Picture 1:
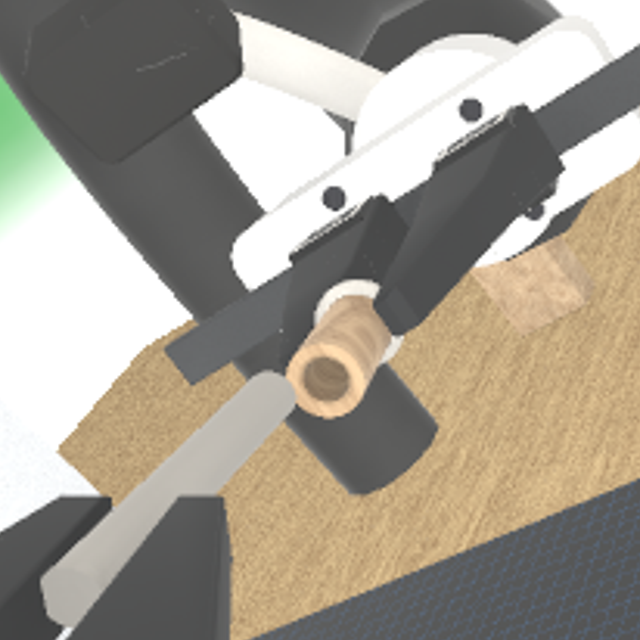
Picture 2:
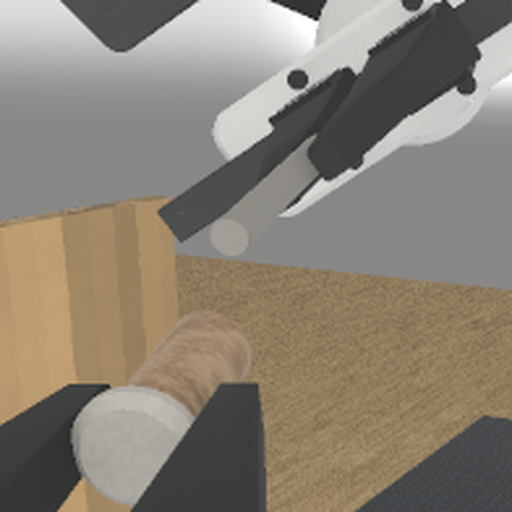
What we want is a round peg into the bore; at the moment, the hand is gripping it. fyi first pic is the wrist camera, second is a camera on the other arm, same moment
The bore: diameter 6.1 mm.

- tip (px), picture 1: (271, 395)
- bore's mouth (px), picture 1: (325, 381)
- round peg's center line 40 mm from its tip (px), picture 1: (114, 555)
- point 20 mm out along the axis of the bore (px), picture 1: (291, 435)
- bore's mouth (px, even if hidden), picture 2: (210, 350)
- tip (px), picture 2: (229, 237)
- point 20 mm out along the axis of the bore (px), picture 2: (250, 295)
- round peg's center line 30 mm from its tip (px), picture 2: (291, 177)
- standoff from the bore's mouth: 26.7 mm
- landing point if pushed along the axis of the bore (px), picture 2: (171, 301)
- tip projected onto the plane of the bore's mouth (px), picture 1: (320, 326)
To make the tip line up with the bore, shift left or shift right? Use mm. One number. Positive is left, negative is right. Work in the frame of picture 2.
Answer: -3.9
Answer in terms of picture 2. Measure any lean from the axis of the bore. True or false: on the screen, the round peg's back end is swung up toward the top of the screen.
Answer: True
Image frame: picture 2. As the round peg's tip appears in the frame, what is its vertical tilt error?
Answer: Tip tilted down
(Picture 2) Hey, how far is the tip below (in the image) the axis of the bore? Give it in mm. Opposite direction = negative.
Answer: -6.2
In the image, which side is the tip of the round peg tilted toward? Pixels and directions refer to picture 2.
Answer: Left
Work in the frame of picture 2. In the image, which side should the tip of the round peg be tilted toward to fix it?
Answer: Right
